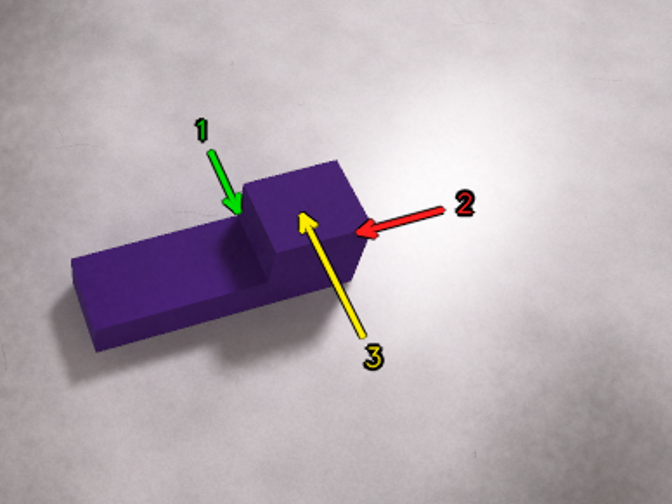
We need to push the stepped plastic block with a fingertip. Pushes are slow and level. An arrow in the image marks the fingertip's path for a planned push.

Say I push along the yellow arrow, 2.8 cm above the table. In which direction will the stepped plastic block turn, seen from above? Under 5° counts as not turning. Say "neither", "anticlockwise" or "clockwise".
anticlockwise
